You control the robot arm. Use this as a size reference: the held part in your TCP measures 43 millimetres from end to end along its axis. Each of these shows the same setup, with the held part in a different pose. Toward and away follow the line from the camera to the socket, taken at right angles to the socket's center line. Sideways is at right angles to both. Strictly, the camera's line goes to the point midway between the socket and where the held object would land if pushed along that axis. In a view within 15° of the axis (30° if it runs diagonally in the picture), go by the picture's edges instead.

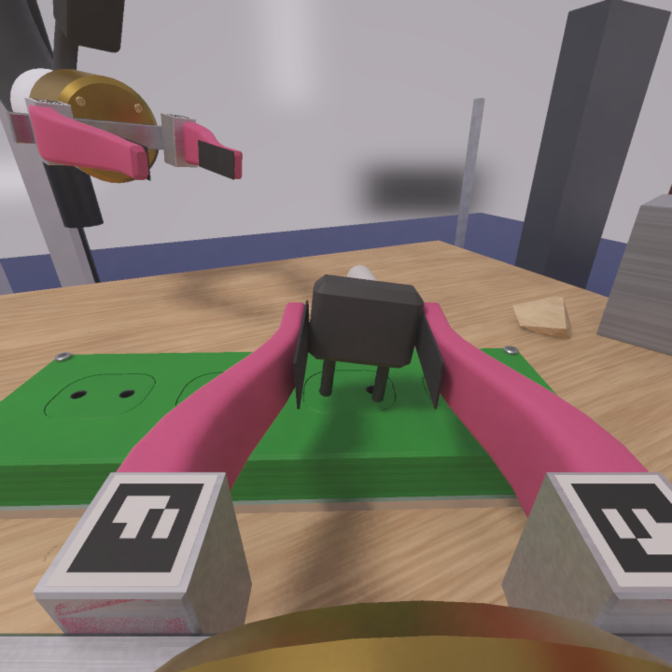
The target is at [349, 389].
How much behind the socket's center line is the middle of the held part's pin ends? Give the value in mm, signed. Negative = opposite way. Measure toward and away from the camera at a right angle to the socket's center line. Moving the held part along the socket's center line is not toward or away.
-13.8

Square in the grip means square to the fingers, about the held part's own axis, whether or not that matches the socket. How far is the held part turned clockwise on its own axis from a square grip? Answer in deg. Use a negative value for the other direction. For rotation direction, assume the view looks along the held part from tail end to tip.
0

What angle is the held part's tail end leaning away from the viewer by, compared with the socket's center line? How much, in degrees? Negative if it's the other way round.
3

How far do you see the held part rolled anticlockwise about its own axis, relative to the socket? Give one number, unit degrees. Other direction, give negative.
-2
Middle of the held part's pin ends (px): [351, 396]

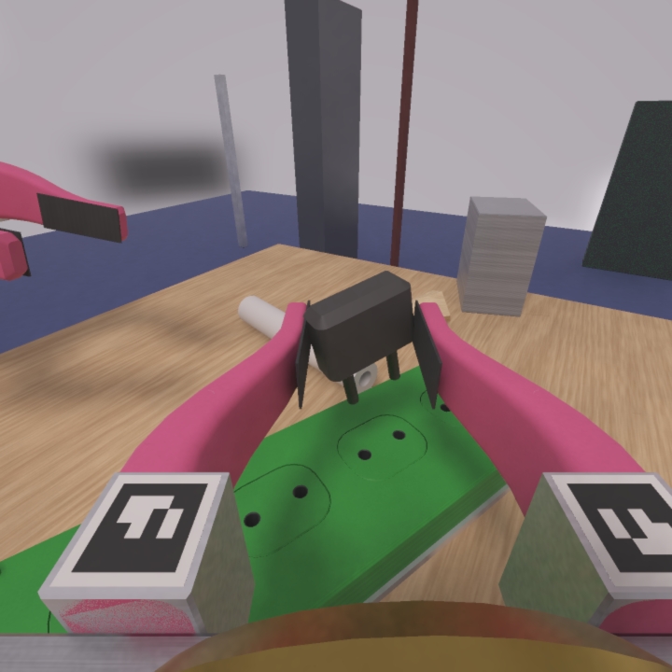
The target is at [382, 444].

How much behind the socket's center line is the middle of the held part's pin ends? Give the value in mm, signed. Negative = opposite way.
-1.8

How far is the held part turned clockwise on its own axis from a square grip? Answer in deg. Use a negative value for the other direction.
-30

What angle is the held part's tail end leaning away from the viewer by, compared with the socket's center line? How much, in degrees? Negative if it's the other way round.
-8

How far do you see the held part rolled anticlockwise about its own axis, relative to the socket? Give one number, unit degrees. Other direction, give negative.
-6
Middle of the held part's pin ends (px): [374, 388]

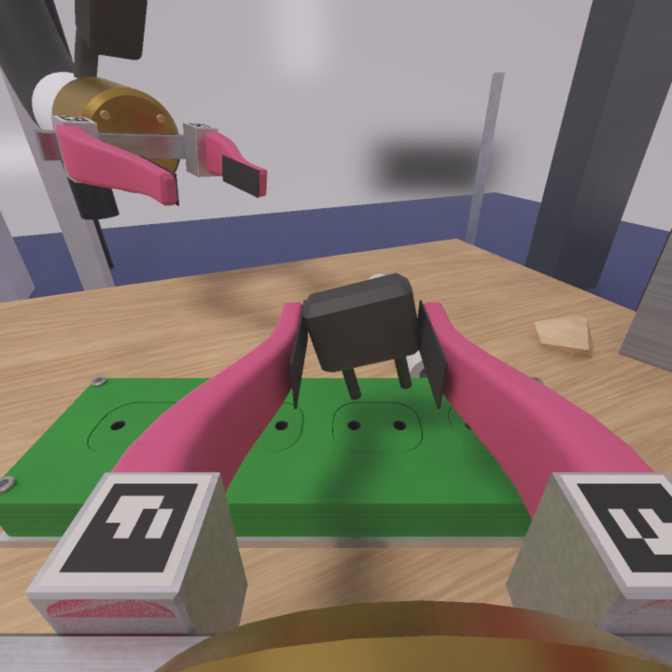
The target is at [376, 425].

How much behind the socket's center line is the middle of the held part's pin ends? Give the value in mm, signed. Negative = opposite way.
-6.1

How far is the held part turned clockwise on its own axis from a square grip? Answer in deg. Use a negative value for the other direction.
-2

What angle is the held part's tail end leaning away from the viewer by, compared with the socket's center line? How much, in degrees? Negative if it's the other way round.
-3

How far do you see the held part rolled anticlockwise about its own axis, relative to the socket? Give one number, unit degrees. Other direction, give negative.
1
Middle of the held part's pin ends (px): [381, 391]

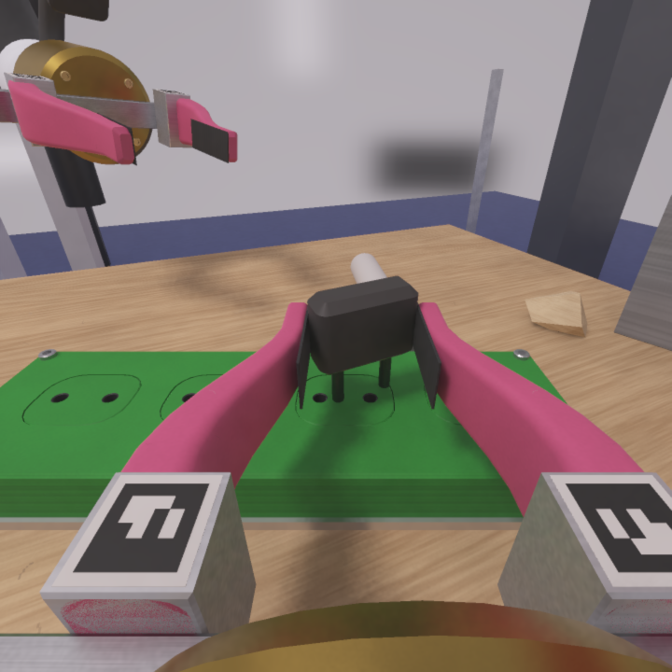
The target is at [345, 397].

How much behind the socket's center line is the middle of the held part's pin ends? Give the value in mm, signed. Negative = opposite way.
0.3

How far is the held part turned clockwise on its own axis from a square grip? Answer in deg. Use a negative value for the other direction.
-24

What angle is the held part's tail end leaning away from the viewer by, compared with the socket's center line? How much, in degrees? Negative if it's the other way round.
-3

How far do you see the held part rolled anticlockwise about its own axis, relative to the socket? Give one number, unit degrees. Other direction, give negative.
24
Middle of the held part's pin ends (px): [361, 392]

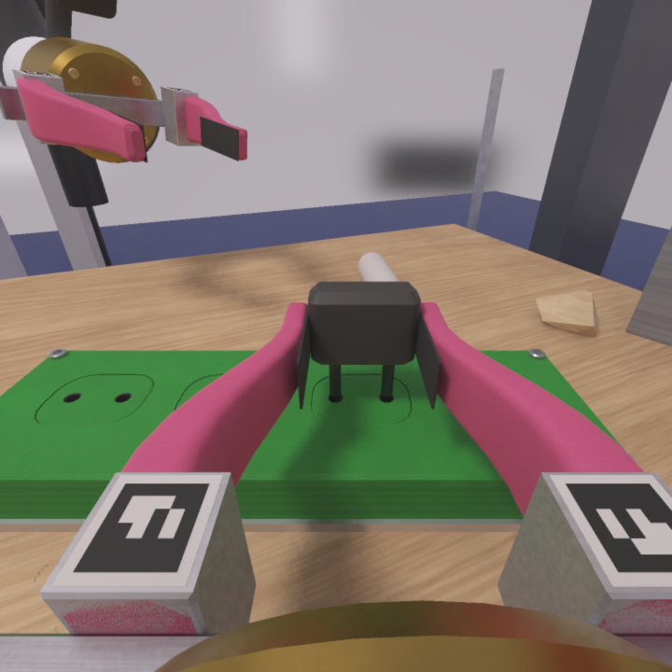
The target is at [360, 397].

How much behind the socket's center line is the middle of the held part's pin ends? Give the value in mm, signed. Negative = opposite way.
0.0

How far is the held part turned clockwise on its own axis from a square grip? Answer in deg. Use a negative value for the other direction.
0

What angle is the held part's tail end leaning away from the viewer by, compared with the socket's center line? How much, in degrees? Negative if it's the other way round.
0

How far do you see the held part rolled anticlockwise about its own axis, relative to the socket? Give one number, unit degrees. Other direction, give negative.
0
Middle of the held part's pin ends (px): [361, 394]

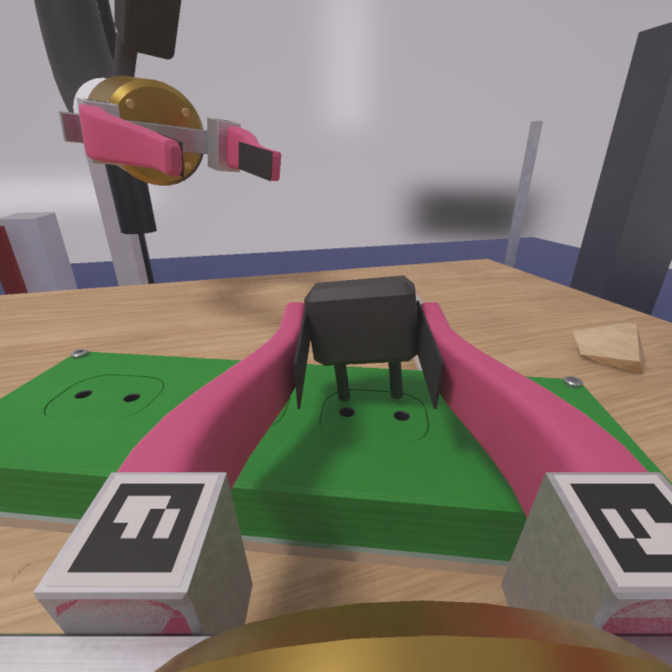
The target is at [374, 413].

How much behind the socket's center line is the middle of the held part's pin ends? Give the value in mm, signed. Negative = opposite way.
6.8

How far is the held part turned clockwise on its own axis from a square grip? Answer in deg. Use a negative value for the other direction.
6

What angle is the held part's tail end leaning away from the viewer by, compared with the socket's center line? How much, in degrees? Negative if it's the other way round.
1

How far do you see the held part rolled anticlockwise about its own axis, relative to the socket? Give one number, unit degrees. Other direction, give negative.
-1
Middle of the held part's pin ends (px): [370, 397]

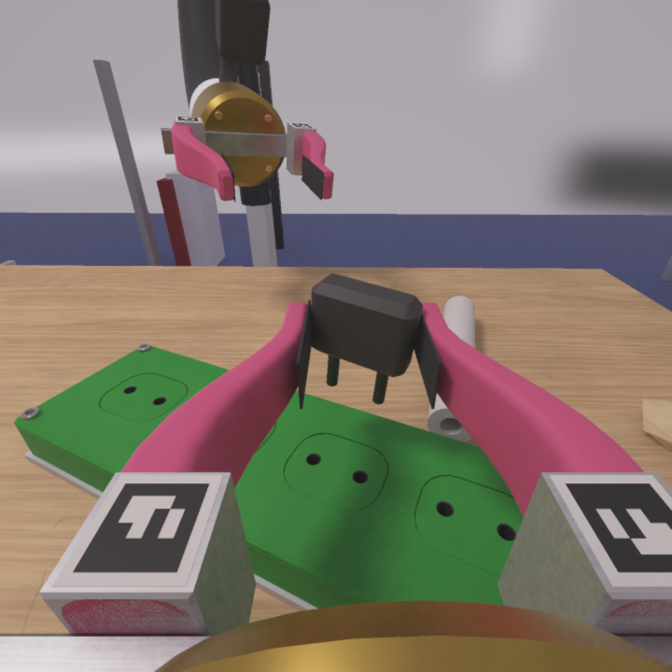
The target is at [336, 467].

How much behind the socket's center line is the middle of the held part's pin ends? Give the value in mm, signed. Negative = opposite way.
16.2

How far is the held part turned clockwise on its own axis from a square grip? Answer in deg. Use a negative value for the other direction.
25

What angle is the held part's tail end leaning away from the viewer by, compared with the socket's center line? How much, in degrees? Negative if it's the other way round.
-3

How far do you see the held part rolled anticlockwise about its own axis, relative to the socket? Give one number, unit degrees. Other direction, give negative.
-1
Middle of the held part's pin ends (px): [354, 392]

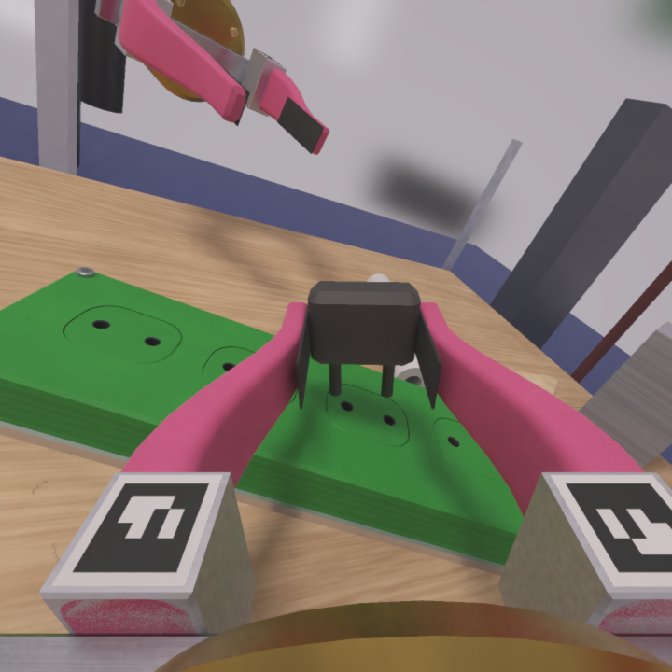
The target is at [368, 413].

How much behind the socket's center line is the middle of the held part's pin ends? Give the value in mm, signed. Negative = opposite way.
-10.9

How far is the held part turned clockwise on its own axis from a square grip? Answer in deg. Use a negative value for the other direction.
2

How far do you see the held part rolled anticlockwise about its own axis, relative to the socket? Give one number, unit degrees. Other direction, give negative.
1
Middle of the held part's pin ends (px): [361, 394]
